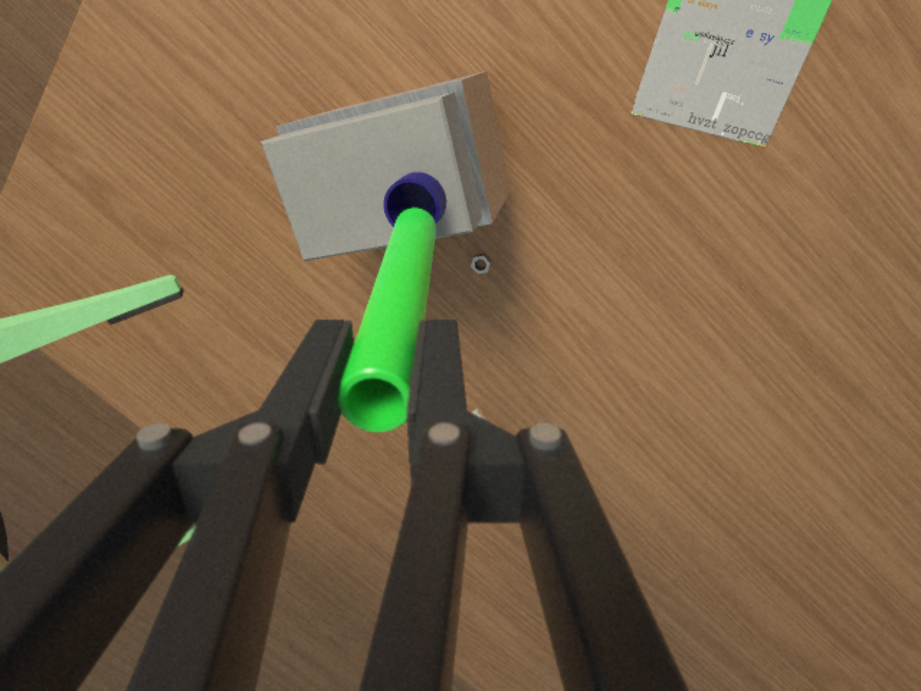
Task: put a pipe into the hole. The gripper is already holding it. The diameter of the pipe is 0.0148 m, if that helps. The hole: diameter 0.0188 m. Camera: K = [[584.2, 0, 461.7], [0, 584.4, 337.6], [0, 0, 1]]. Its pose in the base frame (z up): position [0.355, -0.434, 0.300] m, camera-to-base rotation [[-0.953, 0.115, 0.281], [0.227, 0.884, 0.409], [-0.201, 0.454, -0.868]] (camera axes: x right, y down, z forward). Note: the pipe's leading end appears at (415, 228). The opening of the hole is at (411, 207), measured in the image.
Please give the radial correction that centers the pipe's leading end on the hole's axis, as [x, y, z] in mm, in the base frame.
[2.9, -5.5, 0.0]
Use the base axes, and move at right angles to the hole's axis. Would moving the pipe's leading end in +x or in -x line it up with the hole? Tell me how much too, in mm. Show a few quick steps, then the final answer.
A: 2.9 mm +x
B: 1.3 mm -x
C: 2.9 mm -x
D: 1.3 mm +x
Move right ≈ -4.1 mm, along [-0.97, 0.23, 0.00]
Move down in the image ≈ -4.7 mm, along [0.23, 0.97, 0.00]
x: -4.1 × -0.97 + -4.7 × 0.23 = 2.9 mm
Answer: A
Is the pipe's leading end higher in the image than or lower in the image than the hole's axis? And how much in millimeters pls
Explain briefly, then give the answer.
Tip at (415, 228), hole at (411, 207)
Gap along the axis ≈ 9.3 mm
Pushed straight in, it lands at (422, 221)
Its miss has a component of 12.5 px down in the image
Scale that way ≈ 2.65 px/mm
Offset = 12.5 / 2.65 = 4.7 mm
Answer: 4.7 mm lower
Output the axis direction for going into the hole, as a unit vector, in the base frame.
[0.00, 0.00, -1.00]
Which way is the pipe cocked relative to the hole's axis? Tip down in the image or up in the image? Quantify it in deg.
0°
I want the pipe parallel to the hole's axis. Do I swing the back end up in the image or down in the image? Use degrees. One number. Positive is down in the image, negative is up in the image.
0
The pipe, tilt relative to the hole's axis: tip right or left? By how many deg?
12° left
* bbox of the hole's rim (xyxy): [387, 182, 435, 232]
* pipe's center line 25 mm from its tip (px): (410, 251)
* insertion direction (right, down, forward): [0.20, -0.45, 0.87]
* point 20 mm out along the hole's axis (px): (394, 223)
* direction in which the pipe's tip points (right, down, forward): [0.00, -0.47, 0.88]
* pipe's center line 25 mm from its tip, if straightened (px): (394, 250)
